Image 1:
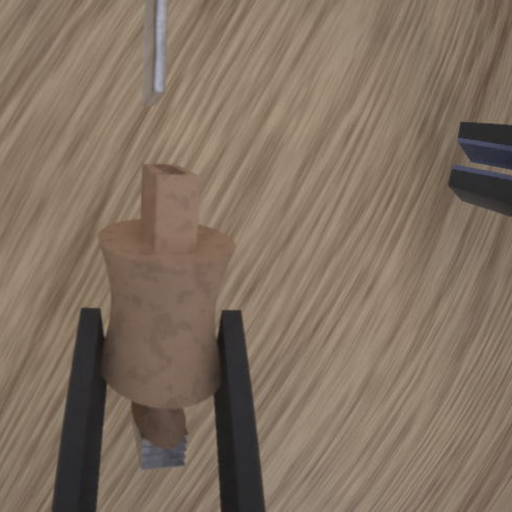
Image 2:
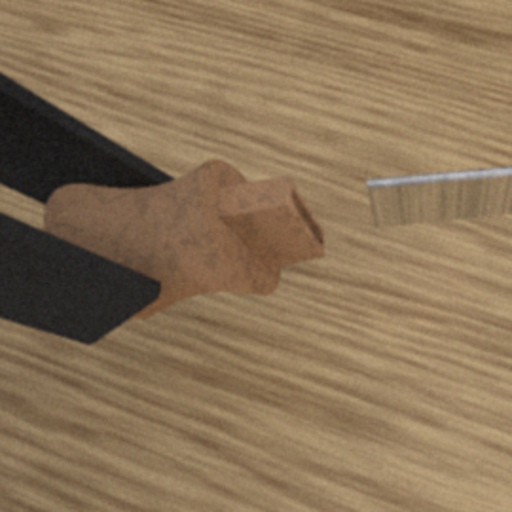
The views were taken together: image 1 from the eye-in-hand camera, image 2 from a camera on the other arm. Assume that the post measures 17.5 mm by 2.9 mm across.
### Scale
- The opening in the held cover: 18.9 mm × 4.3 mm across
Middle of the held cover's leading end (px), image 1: (168, 169)
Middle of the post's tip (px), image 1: (152, 99)
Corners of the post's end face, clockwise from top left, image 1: (151, 91), (166, 92), (153, 106), (141, 105)
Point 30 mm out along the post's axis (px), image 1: (149, 243)
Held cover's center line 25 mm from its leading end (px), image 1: (163, 284)
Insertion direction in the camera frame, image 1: [0.02, -0.99, -0.10]
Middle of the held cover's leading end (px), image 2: (308, 219)
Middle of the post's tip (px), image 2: (371, 205)
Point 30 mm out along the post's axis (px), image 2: (241, 217)
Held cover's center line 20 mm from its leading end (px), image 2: (222, 235)
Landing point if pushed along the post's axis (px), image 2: (371, 213)
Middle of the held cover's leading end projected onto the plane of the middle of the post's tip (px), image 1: (170, 99)

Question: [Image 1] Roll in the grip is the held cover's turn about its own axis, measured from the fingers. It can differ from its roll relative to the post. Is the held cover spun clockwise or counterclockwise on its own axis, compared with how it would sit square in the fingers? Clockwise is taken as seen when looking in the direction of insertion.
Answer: Clockwise

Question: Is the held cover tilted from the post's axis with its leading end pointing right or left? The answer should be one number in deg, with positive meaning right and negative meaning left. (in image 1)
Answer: 1

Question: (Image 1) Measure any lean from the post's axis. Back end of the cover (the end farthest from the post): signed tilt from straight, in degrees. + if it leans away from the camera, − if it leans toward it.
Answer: 8°

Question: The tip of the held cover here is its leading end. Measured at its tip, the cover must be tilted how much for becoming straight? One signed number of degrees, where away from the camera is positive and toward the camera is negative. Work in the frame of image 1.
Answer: +8°
